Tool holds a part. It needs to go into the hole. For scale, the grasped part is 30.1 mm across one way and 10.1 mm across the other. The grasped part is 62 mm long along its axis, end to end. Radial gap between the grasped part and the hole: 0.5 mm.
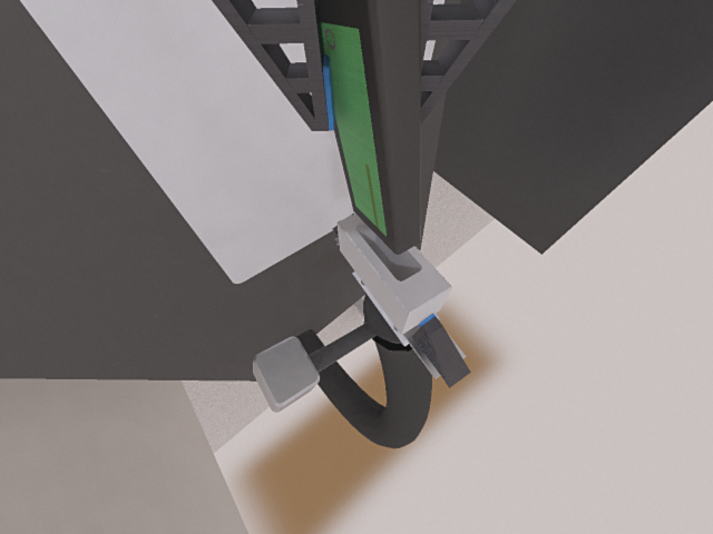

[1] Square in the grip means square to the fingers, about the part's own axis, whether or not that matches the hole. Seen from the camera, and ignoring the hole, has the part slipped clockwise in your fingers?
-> No

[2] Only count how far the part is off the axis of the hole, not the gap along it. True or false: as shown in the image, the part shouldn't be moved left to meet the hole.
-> True

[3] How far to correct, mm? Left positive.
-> -1.8 mm

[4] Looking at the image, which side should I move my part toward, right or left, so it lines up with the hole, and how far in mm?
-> Right, 1.8 mm

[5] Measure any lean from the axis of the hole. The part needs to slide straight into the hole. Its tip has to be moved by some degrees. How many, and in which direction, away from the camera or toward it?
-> 5 degrees, away from the camera.

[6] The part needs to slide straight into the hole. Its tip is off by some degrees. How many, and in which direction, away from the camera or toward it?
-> 5 degrees, toward the camera.

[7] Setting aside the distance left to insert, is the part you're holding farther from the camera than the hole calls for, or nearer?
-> Farther

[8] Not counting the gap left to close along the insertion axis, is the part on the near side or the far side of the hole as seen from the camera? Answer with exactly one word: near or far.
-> far

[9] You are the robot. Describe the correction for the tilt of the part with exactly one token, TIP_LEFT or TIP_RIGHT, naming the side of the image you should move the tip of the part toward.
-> TIP_LEFT

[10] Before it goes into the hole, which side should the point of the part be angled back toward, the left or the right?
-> It should be angled back toward the left.
